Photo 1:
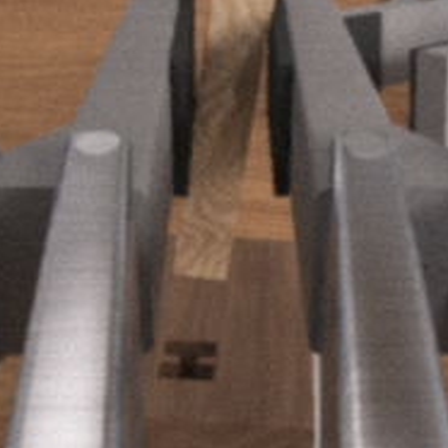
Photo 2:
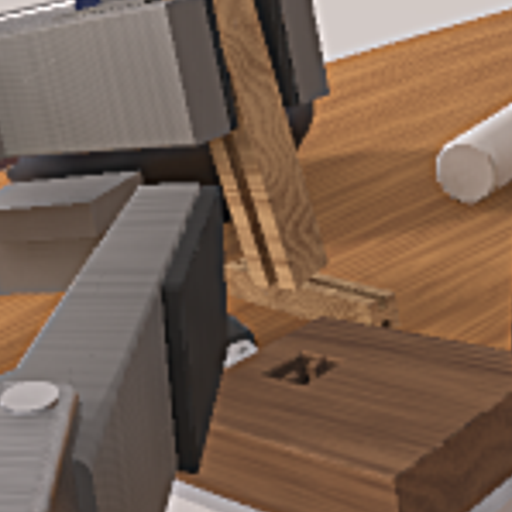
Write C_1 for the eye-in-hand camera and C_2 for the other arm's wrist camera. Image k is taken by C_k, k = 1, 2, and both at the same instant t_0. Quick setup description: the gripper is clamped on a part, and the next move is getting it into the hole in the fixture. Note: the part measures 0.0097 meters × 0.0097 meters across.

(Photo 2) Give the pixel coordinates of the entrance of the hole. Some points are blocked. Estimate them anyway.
(303, 367)
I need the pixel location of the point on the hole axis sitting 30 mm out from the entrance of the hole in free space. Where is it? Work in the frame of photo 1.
(184, 226)
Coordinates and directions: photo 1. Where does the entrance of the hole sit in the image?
(187, 357)
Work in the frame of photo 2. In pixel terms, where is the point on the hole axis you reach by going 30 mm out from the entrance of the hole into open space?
(274, 214)
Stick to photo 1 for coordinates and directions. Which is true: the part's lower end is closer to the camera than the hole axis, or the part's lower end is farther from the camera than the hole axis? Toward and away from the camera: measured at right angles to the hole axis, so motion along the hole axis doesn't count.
farther
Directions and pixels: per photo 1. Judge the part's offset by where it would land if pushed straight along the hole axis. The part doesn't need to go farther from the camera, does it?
No, it doesn't.
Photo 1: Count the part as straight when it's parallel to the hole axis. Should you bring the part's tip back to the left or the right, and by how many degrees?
The right, 8°
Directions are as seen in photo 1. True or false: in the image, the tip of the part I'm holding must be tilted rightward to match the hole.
True
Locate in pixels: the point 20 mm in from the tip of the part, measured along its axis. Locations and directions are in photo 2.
(259, 170)
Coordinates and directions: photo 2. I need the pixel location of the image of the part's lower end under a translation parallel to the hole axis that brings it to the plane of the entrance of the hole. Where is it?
(310, 375)
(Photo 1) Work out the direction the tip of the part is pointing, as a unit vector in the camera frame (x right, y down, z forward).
[-0.14, 0.91, 0.39]
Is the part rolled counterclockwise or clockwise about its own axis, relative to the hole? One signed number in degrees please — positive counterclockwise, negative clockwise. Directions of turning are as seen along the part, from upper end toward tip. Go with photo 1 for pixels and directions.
+4
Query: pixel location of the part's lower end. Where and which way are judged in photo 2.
(291, 274)
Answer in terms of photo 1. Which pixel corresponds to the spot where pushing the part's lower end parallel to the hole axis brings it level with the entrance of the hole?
(201, 344)
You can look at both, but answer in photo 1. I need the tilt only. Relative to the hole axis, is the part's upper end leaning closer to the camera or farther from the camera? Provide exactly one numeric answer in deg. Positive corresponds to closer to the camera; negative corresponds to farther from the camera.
+1
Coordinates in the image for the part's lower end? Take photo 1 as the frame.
(200, 260)
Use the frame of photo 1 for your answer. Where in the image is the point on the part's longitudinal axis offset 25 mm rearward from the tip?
(218, 145)
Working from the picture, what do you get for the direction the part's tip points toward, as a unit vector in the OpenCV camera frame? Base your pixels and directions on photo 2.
[0.24, 0.87, 0.44]
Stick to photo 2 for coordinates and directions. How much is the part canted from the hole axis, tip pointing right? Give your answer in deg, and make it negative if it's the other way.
+6
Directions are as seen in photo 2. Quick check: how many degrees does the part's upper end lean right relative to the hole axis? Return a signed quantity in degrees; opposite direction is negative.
-6
